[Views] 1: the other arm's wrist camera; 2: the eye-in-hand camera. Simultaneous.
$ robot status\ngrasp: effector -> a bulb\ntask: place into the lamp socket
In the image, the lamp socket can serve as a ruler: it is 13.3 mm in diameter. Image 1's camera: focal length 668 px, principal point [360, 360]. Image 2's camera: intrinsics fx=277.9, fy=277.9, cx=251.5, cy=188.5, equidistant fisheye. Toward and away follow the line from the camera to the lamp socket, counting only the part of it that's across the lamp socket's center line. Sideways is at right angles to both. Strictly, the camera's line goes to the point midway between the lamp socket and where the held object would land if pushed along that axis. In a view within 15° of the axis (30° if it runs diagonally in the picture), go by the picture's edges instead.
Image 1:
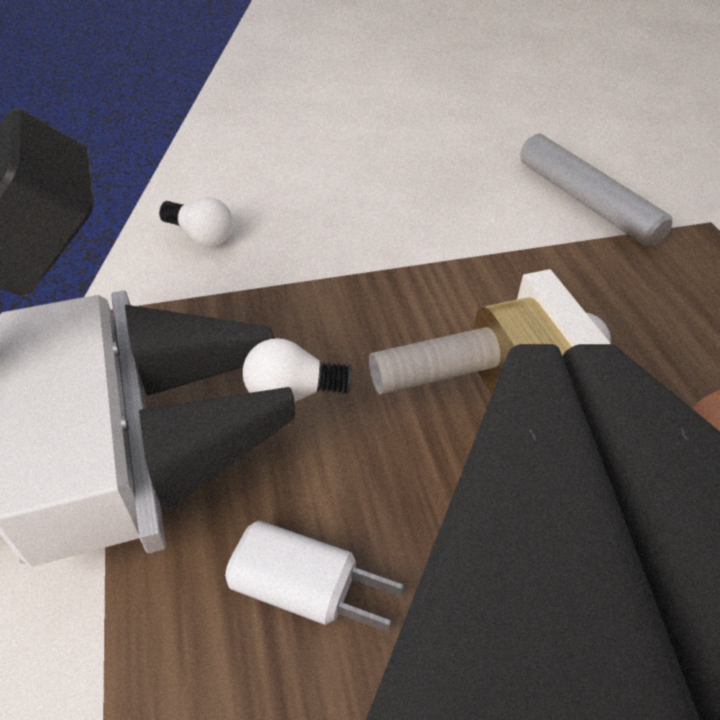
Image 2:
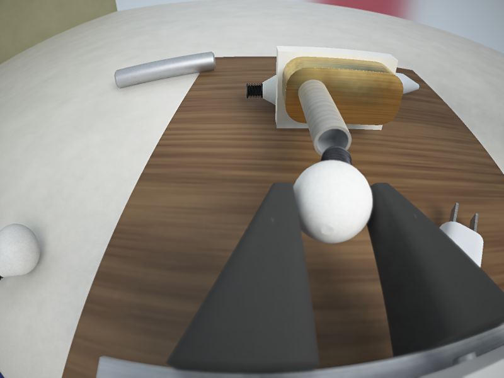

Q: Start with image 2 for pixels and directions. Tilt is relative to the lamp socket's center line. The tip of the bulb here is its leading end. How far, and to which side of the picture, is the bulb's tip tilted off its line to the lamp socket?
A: 12° to the right
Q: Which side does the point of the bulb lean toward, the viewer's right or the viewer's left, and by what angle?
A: The viewer's right, 12°
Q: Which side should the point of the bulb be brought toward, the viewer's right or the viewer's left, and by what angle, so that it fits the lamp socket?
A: The viewer's left, 12°
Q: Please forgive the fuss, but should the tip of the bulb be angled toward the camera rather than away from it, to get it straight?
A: Yes
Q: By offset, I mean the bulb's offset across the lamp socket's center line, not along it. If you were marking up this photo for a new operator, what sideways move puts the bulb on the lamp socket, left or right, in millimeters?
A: Right, 1 mm
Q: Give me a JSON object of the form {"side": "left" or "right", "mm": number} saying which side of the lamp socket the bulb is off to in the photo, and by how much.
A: {"side": "left", "mm": 1}
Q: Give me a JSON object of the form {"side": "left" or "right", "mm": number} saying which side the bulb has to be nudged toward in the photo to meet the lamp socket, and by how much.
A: {"side": "right", "mm": 1}
